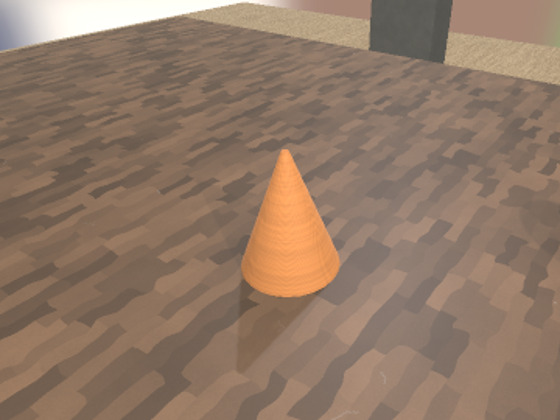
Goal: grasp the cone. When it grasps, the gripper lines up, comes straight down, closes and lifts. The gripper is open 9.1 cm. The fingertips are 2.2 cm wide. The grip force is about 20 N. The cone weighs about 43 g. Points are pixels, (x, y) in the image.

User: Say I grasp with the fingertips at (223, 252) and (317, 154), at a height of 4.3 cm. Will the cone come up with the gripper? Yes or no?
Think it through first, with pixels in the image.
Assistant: Way in: clear.
The fingers overlap it by 2.1 cm from their tips.
Width at the pads: 1.9 cm
Once gripped, the pads press on it about 20° from head-on.
Weight: about 43 g
Center of mass: (289, 235), 0.0 cm horizontally from the middle of where it's gripped
The pads can hold that.
Answer: Yes
